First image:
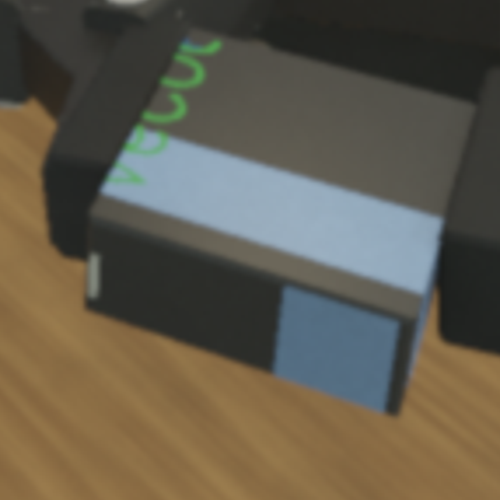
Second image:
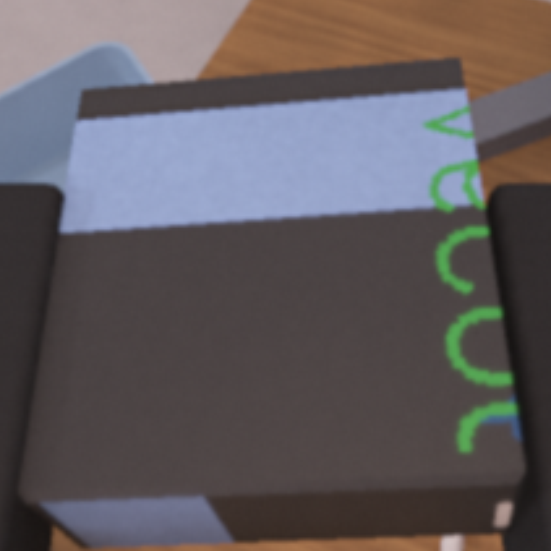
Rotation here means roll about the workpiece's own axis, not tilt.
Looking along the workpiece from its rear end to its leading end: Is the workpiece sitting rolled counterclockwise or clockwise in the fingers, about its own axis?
counterclockwise
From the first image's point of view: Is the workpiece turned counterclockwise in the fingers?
no
